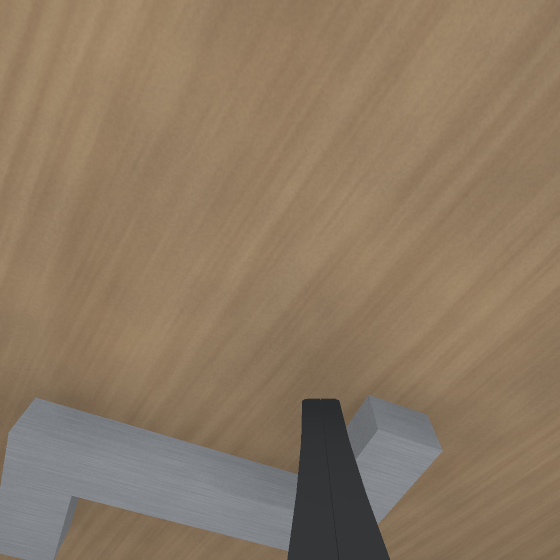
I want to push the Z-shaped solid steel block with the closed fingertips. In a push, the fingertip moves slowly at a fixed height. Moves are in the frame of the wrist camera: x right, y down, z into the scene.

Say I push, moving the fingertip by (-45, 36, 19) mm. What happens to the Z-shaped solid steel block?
It slides along with almost no turn.

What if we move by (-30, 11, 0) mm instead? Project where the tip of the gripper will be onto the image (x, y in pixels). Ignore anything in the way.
(224, 439)
